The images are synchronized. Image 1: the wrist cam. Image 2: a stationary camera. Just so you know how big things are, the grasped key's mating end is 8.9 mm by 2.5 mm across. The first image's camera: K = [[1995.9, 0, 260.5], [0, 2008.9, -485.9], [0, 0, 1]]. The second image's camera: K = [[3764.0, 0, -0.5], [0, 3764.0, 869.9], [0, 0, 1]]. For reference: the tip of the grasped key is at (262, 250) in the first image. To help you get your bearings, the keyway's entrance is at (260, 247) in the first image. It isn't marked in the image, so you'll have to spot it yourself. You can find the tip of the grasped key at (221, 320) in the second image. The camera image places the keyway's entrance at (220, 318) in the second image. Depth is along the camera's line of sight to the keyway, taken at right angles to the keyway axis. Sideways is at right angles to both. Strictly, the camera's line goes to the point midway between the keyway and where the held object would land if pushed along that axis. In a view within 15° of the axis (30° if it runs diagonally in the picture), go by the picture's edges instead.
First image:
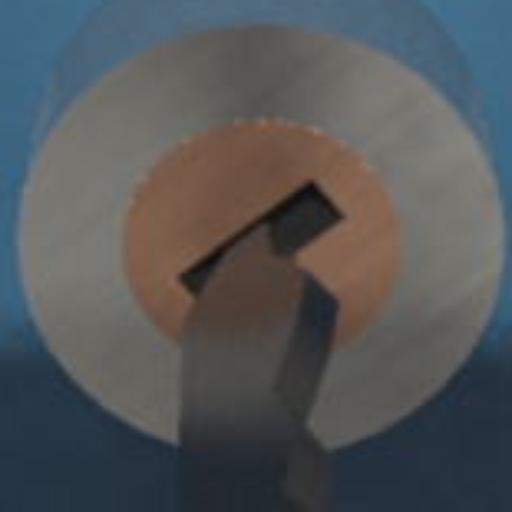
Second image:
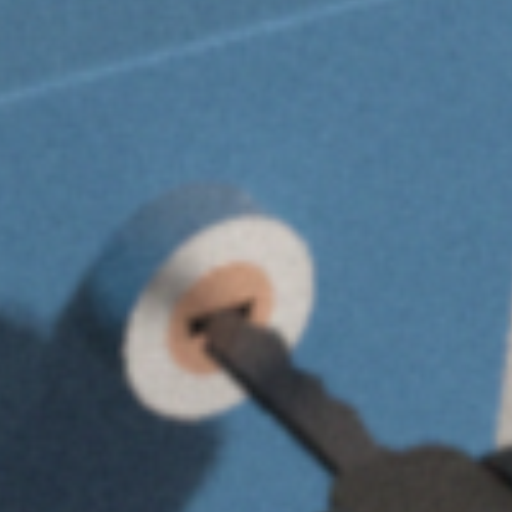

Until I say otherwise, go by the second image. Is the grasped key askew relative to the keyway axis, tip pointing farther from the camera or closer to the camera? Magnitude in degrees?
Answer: 1° closer
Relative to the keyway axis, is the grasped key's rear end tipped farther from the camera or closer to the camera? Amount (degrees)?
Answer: 1° farther
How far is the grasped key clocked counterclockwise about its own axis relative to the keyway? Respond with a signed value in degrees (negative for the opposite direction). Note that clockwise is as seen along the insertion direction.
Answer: 2
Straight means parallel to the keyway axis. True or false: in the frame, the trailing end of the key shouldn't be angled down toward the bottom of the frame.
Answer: True
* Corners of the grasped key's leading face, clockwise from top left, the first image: (227, 249), (266, 220), (297, 251), (259, 280)
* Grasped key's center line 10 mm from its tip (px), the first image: (265, 380)
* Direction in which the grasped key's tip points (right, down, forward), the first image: [-0.01, -0.27, 0.96]
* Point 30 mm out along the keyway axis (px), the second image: (368, 445)
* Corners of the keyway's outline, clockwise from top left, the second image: (187, 318), (255, 297), (253, 319), (186, 340)
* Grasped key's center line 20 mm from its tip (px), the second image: (316, 410)
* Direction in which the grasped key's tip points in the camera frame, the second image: [-0.50, -0.60, 0.62]
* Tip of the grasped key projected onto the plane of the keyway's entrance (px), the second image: (220, 319)
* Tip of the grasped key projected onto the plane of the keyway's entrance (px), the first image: (262, 248)
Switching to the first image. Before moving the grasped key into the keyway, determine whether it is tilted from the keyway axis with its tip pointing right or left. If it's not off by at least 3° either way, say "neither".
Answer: neither
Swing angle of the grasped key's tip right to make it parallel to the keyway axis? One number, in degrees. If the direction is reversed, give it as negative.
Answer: 1
